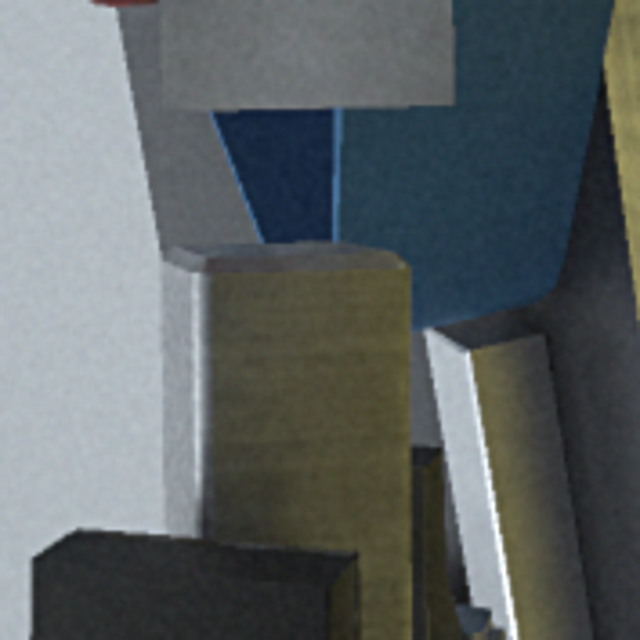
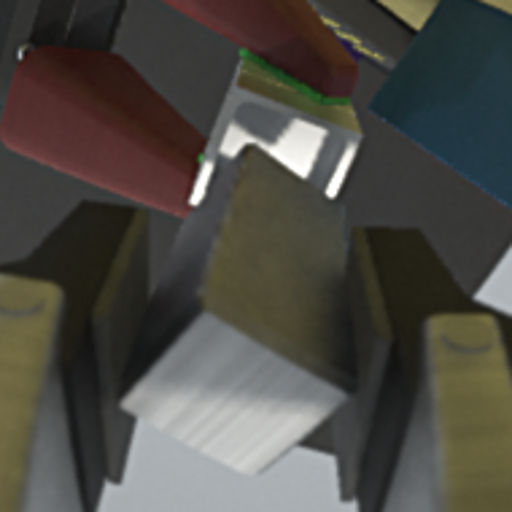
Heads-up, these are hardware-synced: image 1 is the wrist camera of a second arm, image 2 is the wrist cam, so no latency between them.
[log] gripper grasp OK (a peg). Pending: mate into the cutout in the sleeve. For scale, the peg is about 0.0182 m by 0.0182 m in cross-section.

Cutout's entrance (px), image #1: (307, 104)
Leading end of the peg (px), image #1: (279, 248)
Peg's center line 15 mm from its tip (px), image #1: (281, 423)
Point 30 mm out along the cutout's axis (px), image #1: (314, 450)
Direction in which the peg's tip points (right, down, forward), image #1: [-0.01, -1.00, -0.07]
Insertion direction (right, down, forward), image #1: [-0.02, -0.99, -0.13]
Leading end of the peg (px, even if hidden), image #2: (263, 214)
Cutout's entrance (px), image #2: (274, 170)
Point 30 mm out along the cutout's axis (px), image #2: (273, 263)
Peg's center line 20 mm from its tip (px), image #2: (250, 285)
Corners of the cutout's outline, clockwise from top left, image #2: (240, 97), (351, 139), (305, 236), (200, 198)
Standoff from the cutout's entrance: 12 mm
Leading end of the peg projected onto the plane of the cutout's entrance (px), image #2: (264, 181)
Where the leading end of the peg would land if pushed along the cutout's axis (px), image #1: (276, 105)
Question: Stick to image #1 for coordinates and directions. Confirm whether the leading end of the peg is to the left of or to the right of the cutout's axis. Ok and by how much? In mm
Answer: 3 mm left
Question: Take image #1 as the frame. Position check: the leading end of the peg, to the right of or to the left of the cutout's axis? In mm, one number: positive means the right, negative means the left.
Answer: -3
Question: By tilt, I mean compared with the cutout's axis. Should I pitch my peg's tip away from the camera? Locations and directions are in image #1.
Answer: No.
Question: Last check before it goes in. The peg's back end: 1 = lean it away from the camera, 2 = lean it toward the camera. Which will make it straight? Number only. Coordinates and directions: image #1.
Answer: 1
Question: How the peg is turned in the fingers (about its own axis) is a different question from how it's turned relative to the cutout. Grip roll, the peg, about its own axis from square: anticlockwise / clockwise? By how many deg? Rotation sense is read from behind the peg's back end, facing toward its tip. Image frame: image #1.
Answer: 31.4° clockwise
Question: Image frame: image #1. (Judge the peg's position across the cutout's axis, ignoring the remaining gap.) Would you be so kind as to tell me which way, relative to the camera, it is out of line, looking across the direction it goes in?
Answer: Toward the camera
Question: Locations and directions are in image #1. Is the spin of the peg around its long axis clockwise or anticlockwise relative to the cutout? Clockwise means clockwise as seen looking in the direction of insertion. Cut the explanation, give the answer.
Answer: Clockwise
